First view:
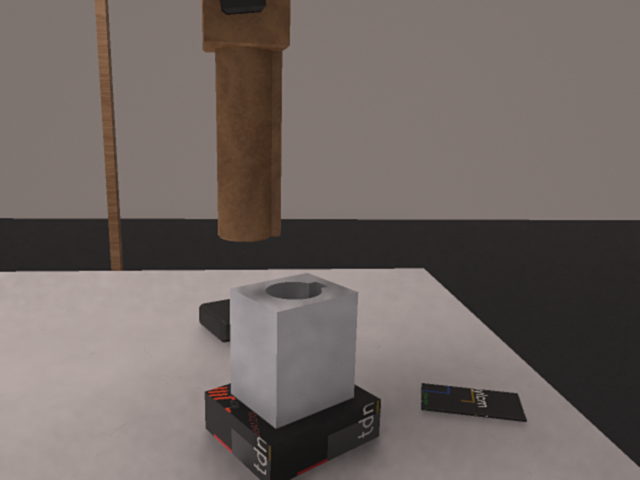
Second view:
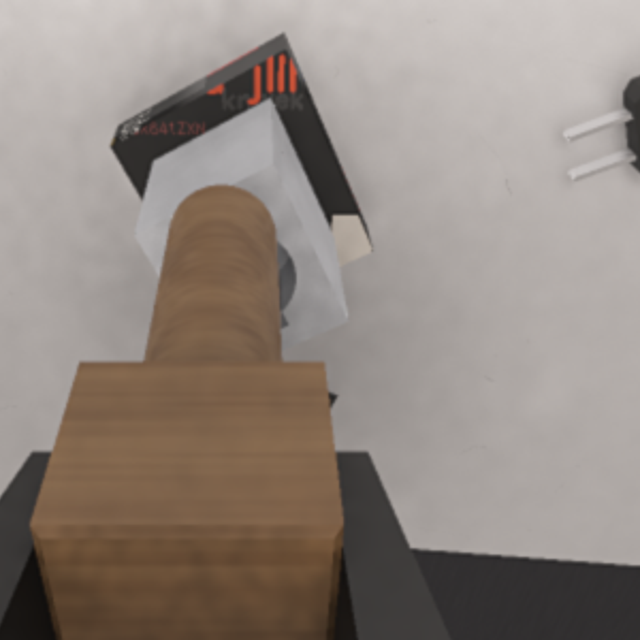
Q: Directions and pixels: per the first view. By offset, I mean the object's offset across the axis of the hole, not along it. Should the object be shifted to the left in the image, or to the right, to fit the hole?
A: It should be shifted to the right.
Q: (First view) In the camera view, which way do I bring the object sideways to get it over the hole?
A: To the right
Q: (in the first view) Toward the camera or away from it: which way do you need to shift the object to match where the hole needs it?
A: Away
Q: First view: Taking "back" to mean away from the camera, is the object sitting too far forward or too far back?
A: too far forward
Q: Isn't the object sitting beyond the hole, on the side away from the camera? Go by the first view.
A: No
